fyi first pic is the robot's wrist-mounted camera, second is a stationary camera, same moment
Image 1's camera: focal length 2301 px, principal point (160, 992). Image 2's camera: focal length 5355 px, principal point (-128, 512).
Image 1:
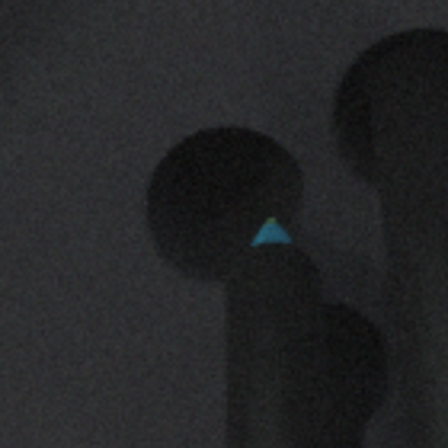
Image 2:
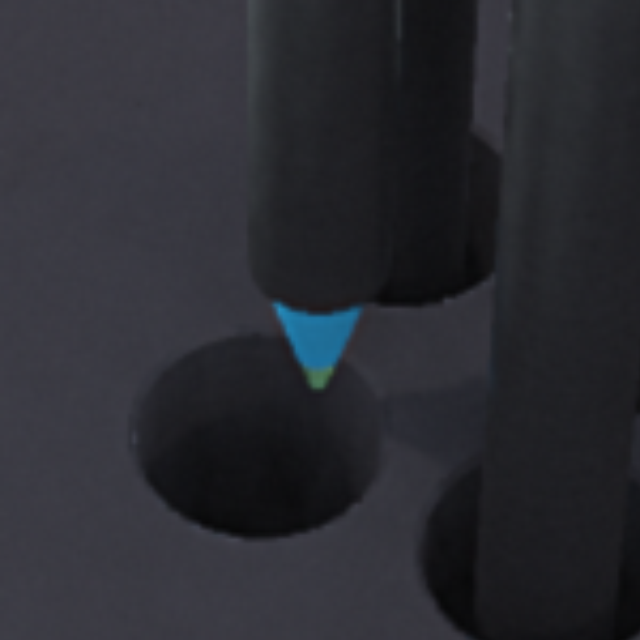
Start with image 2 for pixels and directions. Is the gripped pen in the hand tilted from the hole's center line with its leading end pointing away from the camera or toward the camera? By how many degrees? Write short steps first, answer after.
Leading end at (317, 382)
30 mm back along its center line: (322, 87)
If it were straight, that would be at (322, 87)
The difference has a component of 0.0 px toward the camera
At about 13.49 px/mm, that's 0.0 / 13.49 = 0.0 mm
Its tail end leans asin(0.0 / 30) = 0° that way
So: 0°
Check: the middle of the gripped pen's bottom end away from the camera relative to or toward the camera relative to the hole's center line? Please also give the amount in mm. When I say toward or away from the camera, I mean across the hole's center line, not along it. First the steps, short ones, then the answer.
Image 2: leading end at (317, 382), hole at (260, 431)
Image 1: leading end at (271, 221), hole at (227, 208)
Let g be the gap along the axis, d the offset away from image 2's camera, and s the offset to the right in image 2
s ≈ 3.6 mm
In image 2 it looks 3.0 mm out along the axis: 0.57 g + 0.82 d - 0.01 s = 3.0
In image 1 it looks 1.2 mm out along the axis: 0.42 g - 0.72 d + 0.55 s = 1.2
Solving: g = 2.0 mm, d = 2.3 mm
So: Away, 2.3 mm
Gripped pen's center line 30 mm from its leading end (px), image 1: (276, 375)
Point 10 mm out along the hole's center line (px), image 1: (227, 255)
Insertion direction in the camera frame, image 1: [0.02, -0.69, 0.72]
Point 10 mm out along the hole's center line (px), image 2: (260, 338)
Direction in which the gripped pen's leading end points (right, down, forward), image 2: [0.06, 0.56, 0.83]
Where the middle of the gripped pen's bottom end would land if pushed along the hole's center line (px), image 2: (317, 402)
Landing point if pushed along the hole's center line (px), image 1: (271, 211)
